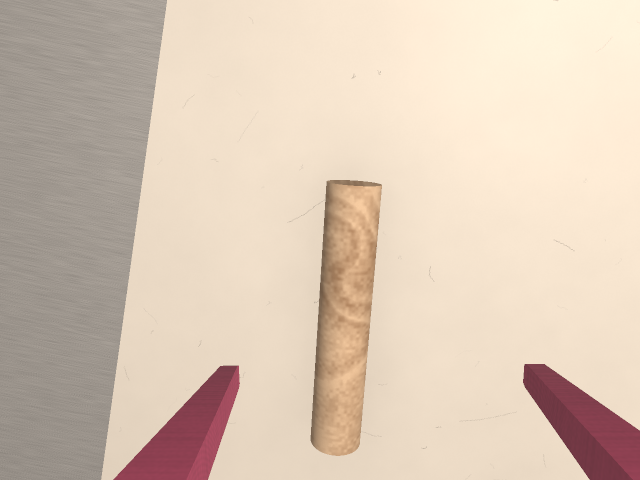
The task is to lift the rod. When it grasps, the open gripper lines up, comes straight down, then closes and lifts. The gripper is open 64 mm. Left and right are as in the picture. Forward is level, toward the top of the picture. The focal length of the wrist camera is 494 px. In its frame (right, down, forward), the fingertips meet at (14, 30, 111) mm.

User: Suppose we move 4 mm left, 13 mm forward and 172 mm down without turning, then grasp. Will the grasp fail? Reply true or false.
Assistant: false
